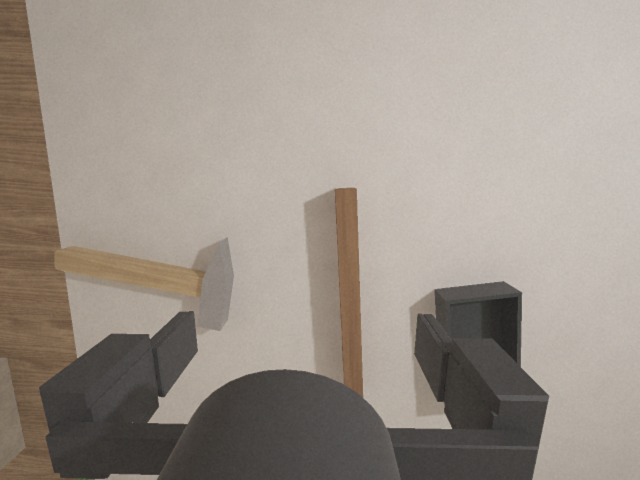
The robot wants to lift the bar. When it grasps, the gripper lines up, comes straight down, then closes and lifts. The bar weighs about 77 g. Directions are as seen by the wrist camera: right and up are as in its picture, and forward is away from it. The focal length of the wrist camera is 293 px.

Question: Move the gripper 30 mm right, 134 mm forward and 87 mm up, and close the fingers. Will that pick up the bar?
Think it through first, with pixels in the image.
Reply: Open fingertips: (286, 196) and (400, 196)
Their height above the table: 18 mm
Way in: clear.
The fingers overlap it by 11 mm from their tips.
Width at the pads: 20 mm
Once gripped, the pads press on it head-on.
Weight: about 77 g
Center of mass: (349, 299), 106 mm horizontally from the middle of where it's gripped
The pads can hold that.
Answer: Yes
